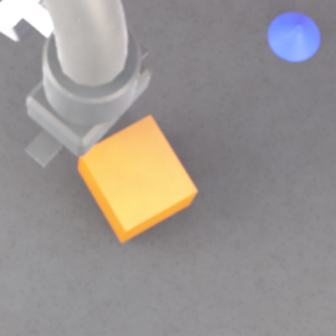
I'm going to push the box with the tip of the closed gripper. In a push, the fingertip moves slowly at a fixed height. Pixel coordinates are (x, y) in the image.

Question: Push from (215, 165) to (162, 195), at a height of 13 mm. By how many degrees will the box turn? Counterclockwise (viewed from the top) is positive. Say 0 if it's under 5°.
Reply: -26

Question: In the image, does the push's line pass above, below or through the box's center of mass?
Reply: Below it

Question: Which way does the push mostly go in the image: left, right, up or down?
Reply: left
